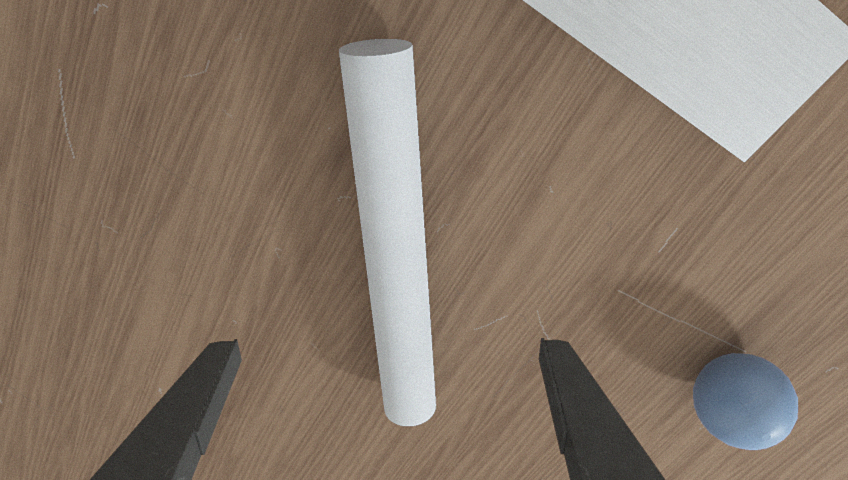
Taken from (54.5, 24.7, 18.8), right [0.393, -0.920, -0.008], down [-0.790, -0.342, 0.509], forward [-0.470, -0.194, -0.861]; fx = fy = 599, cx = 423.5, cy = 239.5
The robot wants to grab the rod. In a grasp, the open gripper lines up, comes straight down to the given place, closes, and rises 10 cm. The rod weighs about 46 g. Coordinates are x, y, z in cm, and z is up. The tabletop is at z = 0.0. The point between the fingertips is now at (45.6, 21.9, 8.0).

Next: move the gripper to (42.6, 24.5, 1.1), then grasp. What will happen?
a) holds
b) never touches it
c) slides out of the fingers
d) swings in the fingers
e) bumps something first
e
